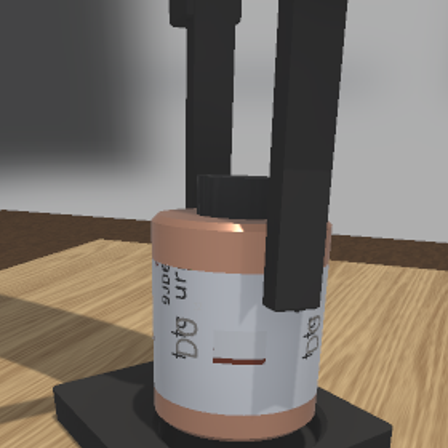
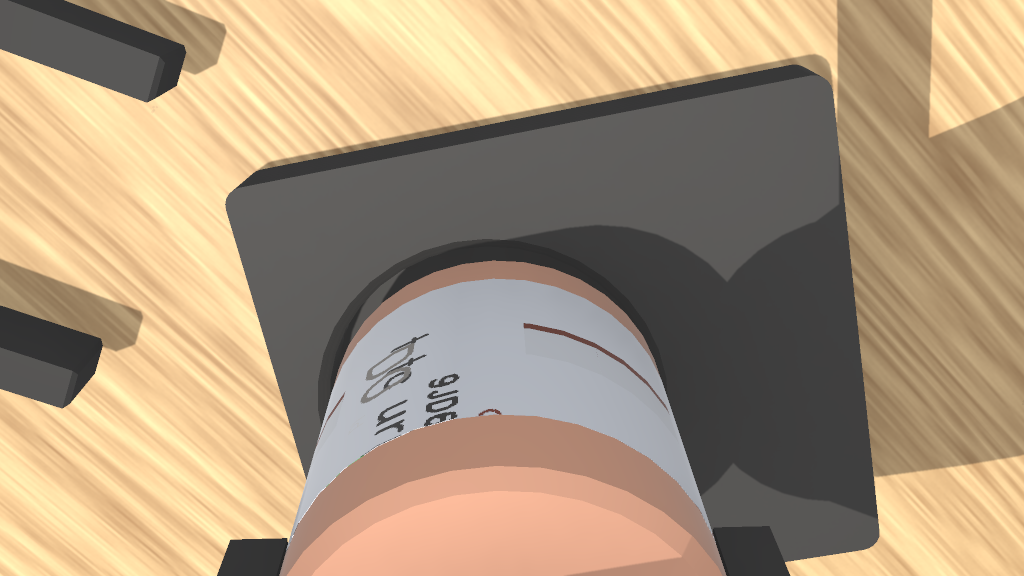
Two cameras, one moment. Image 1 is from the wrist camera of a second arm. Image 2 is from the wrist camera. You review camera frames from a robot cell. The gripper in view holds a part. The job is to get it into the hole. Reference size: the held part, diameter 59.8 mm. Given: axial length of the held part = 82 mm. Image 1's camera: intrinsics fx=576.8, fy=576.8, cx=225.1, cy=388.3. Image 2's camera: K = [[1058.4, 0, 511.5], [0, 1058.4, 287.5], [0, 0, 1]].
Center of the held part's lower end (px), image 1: x=234, y=407
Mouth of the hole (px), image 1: x=239, y=417
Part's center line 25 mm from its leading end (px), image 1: x=237, y=344
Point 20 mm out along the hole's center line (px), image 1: x=239, y=369
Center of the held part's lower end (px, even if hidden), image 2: x=498, y=409
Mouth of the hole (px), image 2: x=492, y=407
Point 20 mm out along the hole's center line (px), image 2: x=486, y=458
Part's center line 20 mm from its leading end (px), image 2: x=499, y=467
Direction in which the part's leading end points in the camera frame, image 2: [-0.02, -0.38, 0.93]
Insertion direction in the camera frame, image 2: [0.03, -0.32, 0.95]
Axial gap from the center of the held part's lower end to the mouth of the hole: 3.9 mm
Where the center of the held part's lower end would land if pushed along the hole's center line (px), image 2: x=499, y=400
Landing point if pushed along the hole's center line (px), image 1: x=234, y=417
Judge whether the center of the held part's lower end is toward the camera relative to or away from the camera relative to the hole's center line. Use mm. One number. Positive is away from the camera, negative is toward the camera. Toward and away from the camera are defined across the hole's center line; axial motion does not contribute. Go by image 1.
0.6
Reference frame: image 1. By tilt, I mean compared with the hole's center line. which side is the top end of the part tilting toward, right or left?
right
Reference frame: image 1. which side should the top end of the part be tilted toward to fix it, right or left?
left
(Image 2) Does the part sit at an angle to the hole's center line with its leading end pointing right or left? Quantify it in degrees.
3° left
